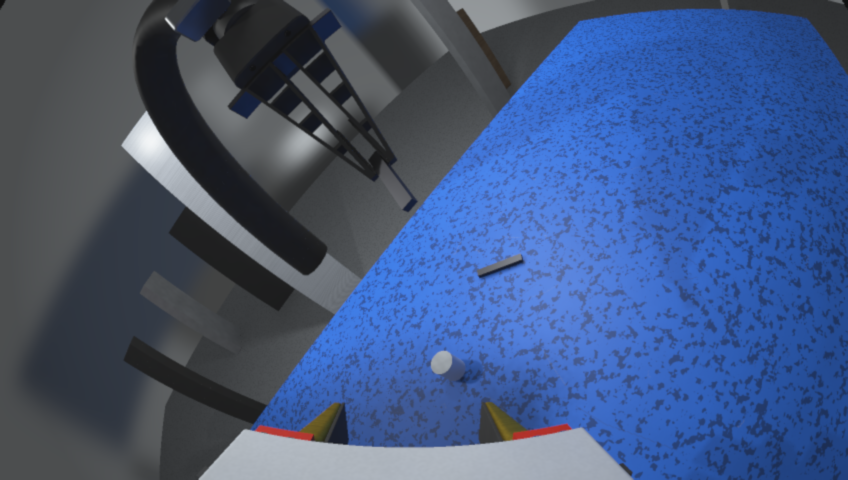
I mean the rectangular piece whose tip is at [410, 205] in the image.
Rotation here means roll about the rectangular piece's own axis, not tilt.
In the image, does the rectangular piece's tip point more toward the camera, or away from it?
Toward
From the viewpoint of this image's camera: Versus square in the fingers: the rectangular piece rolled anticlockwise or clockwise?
Anticlockwise
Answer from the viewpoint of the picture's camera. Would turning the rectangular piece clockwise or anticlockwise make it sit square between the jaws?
Clockwise
